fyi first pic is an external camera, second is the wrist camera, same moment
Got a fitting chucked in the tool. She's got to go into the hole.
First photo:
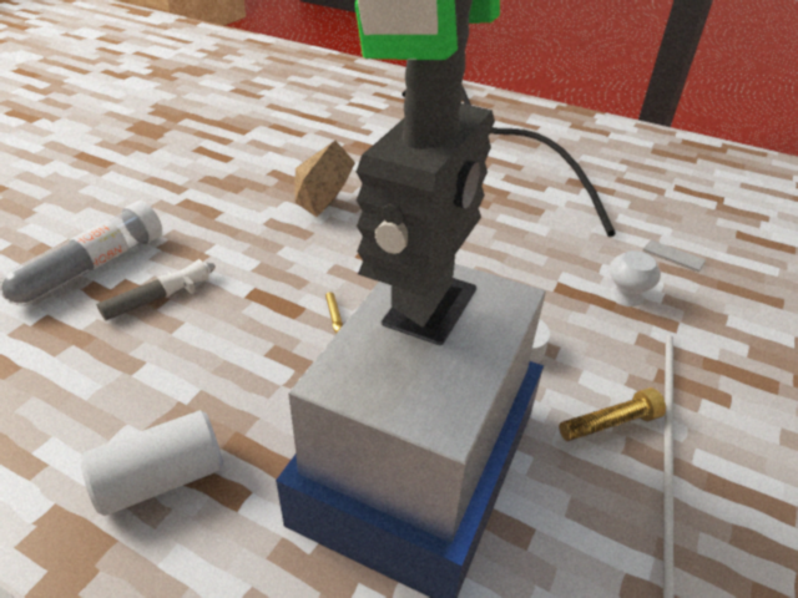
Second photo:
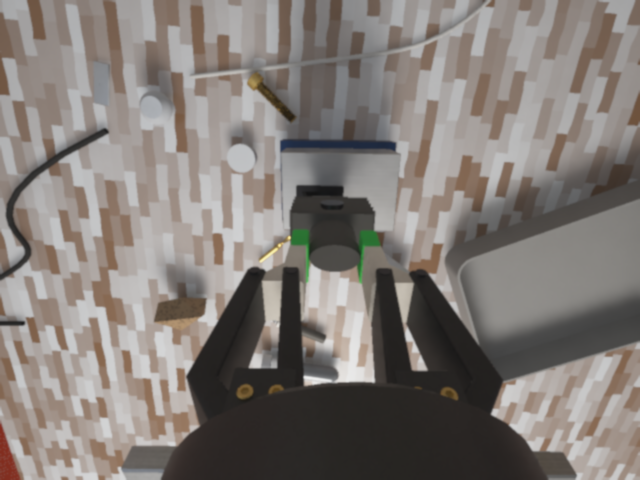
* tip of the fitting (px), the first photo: [419, 299]
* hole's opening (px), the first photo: [430, 302]
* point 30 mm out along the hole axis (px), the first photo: [436, 240]
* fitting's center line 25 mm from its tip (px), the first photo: [423, 246]
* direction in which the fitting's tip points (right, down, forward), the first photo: [-0.03, 0.76, 0.65]
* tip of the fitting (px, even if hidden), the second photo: [329, 205]
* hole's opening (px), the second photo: [319, 201]
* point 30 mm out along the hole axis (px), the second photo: [319, 210]
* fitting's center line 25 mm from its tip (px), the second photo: [330, 213]
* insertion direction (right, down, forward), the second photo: [0.00, -0.34, 0.94]
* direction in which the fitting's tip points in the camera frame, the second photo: [0.00, -0.34, 0.94]
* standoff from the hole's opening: 7 mm
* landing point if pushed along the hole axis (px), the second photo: [329, 203]
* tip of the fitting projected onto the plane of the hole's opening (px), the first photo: [418, 313]

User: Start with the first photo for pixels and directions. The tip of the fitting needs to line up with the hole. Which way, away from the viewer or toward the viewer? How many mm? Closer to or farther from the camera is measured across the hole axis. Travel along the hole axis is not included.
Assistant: away, 7 mm

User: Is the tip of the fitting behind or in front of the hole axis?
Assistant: in front

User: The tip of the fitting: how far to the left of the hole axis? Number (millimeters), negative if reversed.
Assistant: +4

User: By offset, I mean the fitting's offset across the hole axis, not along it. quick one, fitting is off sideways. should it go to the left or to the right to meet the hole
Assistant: to the right
